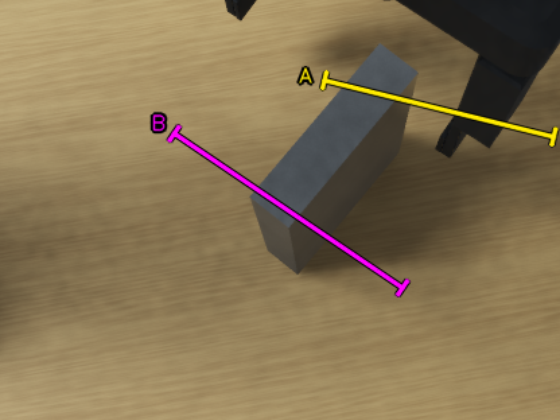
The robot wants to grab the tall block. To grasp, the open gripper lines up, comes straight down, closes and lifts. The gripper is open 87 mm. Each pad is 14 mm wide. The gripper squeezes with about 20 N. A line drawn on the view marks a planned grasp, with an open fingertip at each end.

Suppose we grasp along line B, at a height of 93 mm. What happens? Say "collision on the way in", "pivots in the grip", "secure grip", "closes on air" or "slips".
closes on air
